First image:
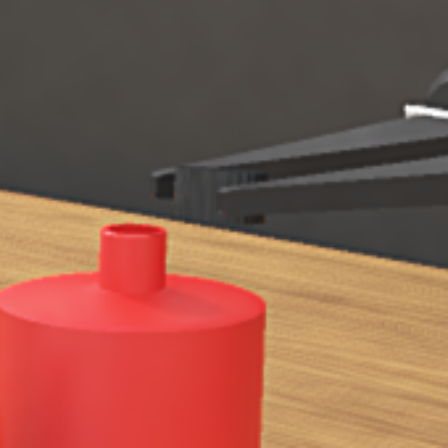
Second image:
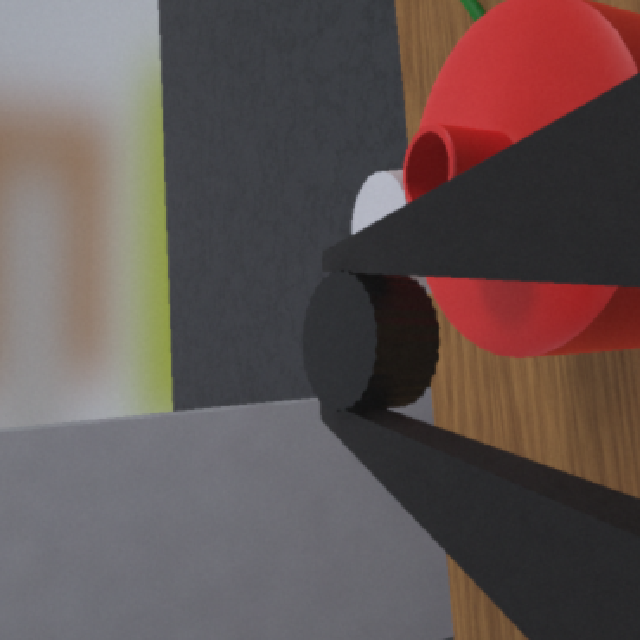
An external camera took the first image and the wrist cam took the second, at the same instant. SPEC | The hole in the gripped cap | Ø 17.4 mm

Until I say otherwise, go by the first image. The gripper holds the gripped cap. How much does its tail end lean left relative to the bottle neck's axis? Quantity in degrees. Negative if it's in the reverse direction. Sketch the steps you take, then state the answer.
Leading end at (218, 220)
10 mm back along its center line: (221, 176)
If it were straight, that would be at (219, 176)
The difference has a component of 1.5 px right
At about 4.36 px/mm, that's 1.5 / 4.36 = 0.3 mm
Its tail end leans asin(0.3 / 10) = 2° that way, so its leading end points left
Final answer: -2
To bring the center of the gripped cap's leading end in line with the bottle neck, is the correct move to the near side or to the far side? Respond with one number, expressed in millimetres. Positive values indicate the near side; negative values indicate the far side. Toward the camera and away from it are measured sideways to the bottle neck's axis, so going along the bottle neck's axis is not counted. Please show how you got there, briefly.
The first image: leading end at (218, 220), bottle neck at (133, 229)
The second image: leading end at (397, 340), bottle neck at (426, 171)
Let g be the gap along the axis, d the offset away from the first image's camera, and s the offset to the right in the first image
s ≈ 19.6 mm
In the first image it looks 2.5 mm out along the axis: 0.98 g + 0.19 d = 2.5
In the second image it looks 27.4 mm across the axis (down is positive): -0.85 d + 0.53 s = 27.4
Solving: g = 6.4 mm, d = -20.0 mm
Final answer: -20.0
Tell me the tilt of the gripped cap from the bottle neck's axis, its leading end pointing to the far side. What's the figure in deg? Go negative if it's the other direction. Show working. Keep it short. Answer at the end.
If it were straight, the gripped cap would be seen about 80° from end-on
It's seen about 86° from end-on
Its tail end leans 86 - 80 = 6° to the far side, so its leading end points to the near side
Final answer: -6
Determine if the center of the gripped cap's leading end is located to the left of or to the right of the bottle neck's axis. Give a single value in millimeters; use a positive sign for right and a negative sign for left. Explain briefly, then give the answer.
Leading end at (218, 220), bottle neck at (133, 229)
Gap along the axis ≈ 6.4 mm
Pushed straight on, it lands at (217, 248)
Its miss has a component of 83.8 px right
Scale that way ≈ 4.29 px/mm
Offset = 83.8 / 4.29 = 19.5 mm
Final answer: 19.5
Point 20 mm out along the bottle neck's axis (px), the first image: (137, 145)
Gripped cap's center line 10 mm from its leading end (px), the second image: (345, 340)
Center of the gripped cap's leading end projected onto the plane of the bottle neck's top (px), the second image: (431, 338)
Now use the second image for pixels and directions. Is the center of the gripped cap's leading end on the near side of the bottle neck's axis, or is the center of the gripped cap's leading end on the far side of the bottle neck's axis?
Near side
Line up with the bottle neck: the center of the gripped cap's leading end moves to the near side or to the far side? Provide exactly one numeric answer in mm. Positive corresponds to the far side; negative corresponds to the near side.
2.1
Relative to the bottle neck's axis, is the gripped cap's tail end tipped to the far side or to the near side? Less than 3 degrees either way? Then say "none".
Near side
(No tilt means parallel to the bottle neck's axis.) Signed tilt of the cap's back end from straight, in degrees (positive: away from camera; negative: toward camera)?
-6°
